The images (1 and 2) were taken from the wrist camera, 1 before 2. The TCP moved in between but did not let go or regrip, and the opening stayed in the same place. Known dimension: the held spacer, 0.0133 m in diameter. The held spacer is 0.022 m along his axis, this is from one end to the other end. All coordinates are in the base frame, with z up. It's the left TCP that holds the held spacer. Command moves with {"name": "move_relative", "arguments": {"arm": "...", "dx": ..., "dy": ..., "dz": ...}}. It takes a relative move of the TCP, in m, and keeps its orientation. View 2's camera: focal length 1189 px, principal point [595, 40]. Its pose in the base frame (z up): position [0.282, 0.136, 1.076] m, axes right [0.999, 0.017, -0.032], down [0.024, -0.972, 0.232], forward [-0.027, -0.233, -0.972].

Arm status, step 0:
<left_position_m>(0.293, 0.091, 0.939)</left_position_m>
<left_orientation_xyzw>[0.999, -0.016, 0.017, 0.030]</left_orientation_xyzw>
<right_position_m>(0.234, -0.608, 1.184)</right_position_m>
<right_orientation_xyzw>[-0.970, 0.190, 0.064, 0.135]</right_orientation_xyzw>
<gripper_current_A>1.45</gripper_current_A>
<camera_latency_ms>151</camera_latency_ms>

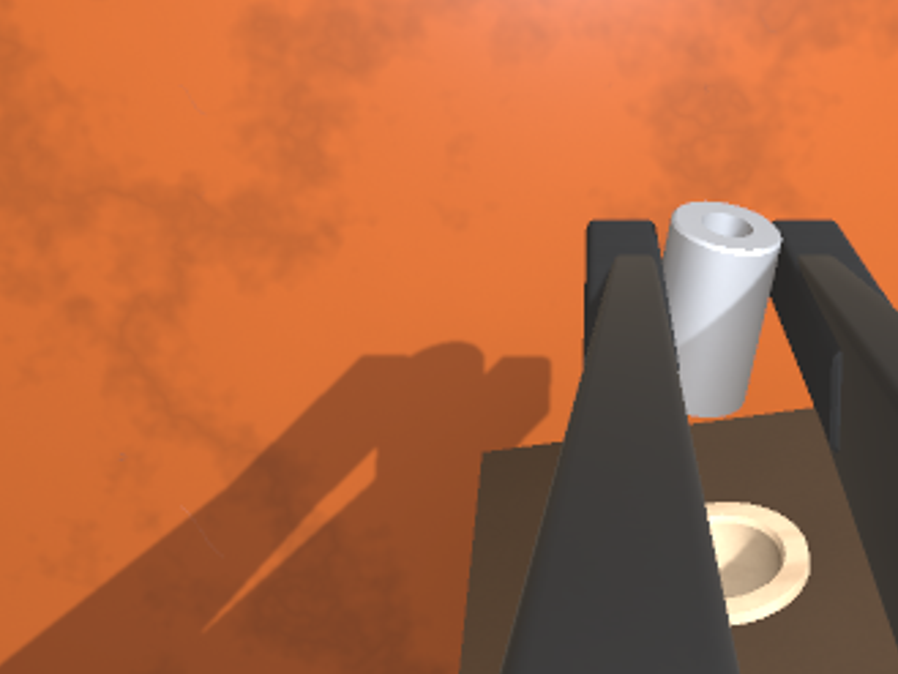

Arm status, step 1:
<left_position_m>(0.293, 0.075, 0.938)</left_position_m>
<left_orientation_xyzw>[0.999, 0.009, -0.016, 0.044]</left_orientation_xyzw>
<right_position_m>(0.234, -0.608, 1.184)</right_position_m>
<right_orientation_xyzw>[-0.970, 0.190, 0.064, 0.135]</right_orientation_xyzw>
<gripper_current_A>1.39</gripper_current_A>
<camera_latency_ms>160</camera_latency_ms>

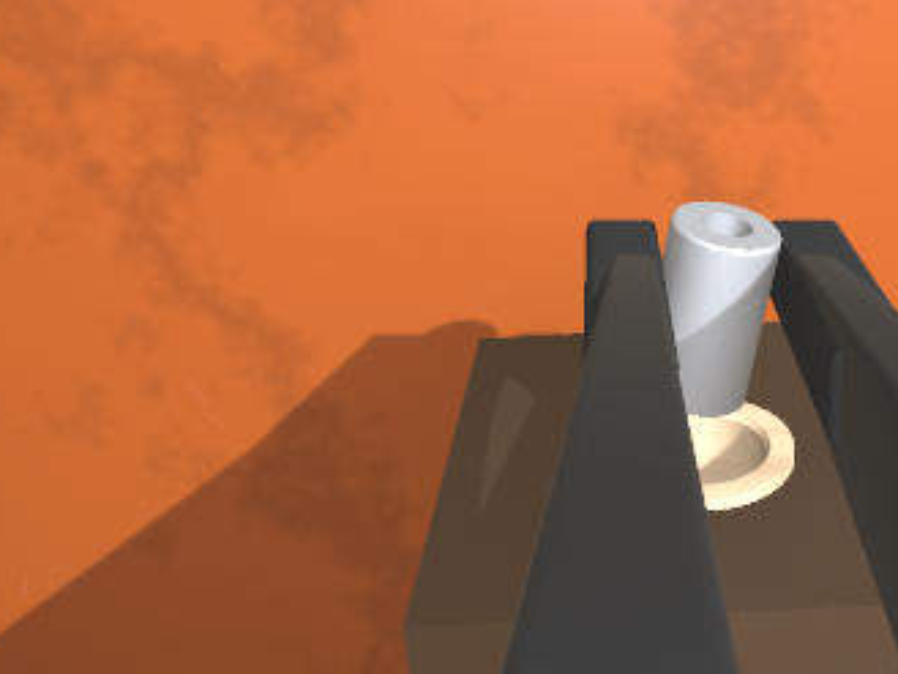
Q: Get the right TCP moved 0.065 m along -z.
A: {"name": "move_relative", "arguments": {"arm": "right", "dx": 0.000, "dy": 0.000, "dz": -0.065}}
